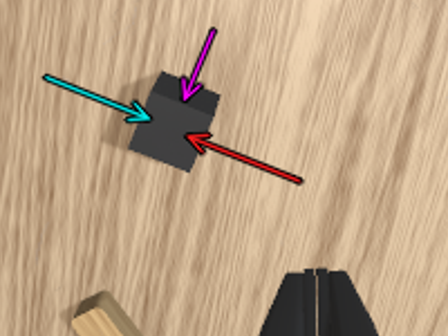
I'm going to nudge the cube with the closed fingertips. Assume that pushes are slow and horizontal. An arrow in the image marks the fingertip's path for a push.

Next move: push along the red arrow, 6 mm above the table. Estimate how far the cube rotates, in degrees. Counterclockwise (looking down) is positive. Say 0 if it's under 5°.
-31
